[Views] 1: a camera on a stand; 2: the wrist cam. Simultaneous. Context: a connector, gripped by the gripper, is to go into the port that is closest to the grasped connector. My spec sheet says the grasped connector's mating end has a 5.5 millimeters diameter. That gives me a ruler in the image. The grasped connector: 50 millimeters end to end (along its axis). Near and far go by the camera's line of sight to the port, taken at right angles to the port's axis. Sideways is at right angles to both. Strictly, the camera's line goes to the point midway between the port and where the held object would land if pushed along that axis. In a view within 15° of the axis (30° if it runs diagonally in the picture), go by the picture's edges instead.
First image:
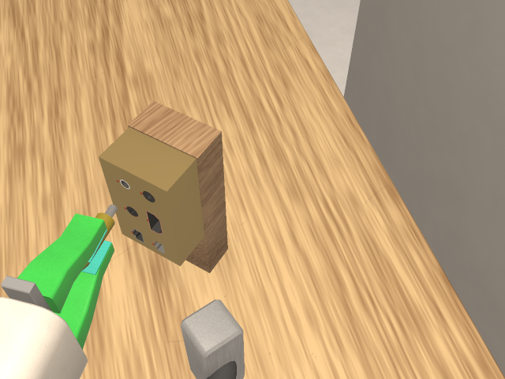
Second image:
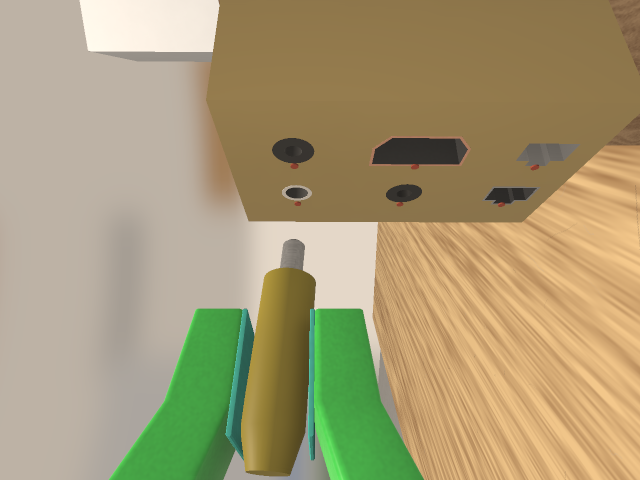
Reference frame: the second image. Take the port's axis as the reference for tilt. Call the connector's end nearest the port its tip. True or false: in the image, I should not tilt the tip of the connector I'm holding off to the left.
False
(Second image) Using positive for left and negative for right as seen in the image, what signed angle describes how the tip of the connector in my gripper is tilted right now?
-4°
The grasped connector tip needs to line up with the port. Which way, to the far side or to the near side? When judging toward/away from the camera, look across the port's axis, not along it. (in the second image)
Far side
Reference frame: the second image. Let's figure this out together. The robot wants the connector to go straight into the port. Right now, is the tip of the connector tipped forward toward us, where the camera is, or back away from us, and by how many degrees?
Back away from us, 13 degrees.
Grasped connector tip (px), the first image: [114, 206]
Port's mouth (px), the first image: [125, 184]
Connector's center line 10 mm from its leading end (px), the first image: [106, 218]
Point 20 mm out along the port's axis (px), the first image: [104, 205]
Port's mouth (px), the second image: [296, 193]
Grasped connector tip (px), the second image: [294, 243]
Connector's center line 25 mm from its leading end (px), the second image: [283, 338]
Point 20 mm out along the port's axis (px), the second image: [295, 260]
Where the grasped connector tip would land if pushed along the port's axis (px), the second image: [296, 182]
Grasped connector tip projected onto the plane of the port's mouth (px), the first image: [131, 187]
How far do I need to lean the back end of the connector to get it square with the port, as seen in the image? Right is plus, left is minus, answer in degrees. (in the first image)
-9°
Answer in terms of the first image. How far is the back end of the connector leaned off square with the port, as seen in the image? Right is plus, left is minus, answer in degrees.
9°
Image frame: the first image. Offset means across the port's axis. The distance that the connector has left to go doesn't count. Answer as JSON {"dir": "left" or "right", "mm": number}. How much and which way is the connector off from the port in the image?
{"dir": "right", "mm": 4.8}
